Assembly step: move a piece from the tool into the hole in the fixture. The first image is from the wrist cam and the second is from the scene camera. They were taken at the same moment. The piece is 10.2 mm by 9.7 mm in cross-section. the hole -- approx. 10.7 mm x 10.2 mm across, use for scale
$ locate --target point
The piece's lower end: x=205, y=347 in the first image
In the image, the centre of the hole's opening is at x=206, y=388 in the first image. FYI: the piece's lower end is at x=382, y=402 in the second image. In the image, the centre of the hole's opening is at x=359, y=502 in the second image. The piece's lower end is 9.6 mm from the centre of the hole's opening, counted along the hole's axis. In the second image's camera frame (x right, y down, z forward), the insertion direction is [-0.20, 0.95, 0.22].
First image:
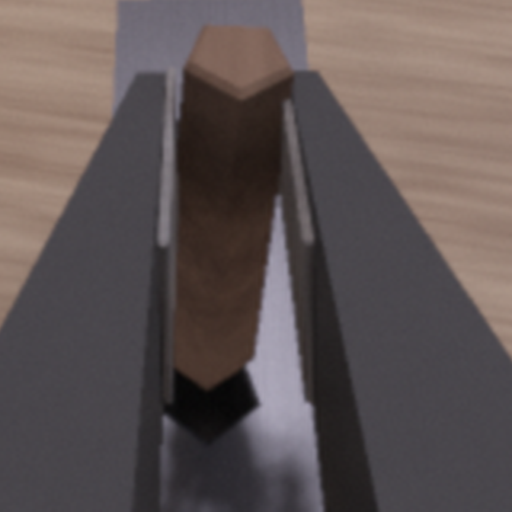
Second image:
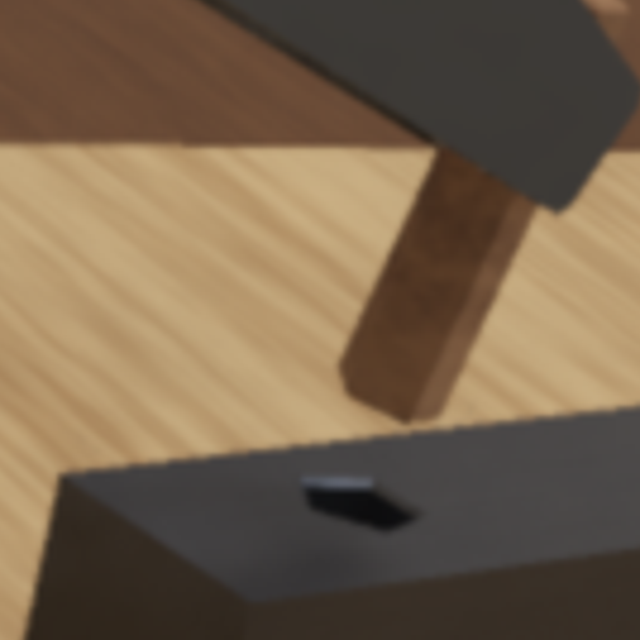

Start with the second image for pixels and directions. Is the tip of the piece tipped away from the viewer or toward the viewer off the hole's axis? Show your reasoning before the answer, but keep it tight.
If it were straight, the piece would be seen about 70° from end-on
It's seen about 75° from end-on
Its tail end leans 75 - 70 = 5° away from the viewer, so its tip points toward the viewer
Answer: Toward

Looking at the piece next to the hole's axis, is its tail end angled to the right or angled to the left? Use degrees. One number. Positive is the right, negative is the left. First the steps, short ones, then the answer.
Tip at x=382, y=402
20 mm back along its center line: x=475, y=201
If it were straight, that would be at x=431, y=191
The difference has a component of 45.4 px to the right
At about 11.48 px/mm, that's 45.4 / 11.48 = 4.0 mm
Its tail end leans asin(4.0 / 20) = 12° that way, so its tip points to the left
Answer: 12

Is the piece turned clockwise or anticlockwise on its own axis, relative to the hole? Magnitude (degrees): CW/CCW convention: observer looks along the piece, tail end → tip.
0°
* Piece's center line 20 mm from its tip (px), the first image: x=220, y=216
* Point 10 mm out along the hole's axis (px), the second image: x=383, y=398
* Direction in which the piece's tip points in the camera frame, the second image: [-0.40, 0.90, 0.16]
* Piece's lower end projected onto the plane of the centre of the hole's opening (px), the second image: x=359, y=502
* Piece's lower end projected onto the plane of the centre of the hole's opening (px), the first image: x=206, y=388
